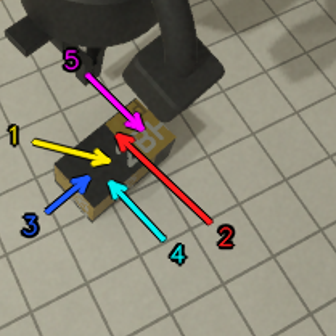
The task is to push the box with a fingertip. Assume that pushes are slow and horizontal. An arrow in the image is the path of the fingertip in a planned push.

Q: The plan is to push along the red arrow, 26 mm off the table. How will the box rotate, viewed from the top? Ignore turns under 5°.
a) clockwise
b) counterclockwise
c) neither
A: b
